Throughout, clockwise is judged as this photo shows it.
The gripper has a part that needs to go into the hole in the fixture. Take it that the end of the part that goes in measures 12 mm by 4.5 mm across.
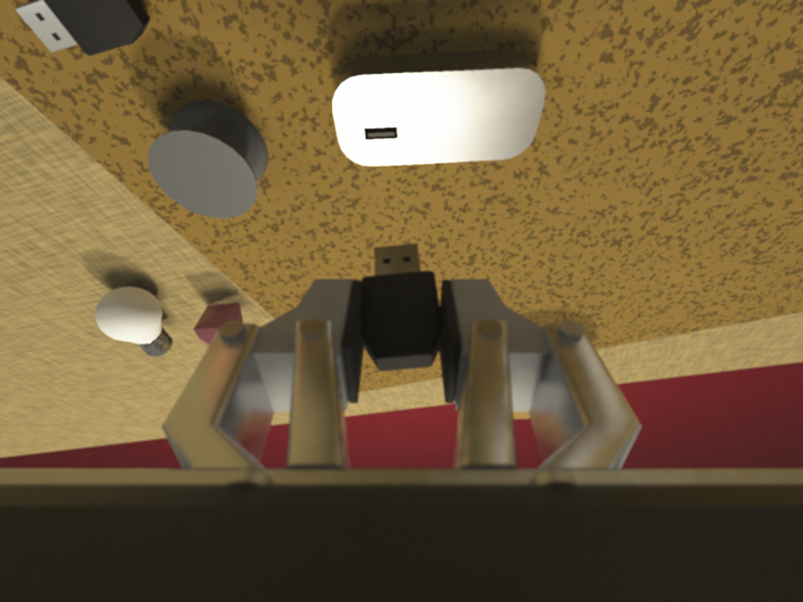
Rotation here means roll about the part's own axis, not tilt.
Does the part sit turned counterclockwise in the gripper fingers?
yes
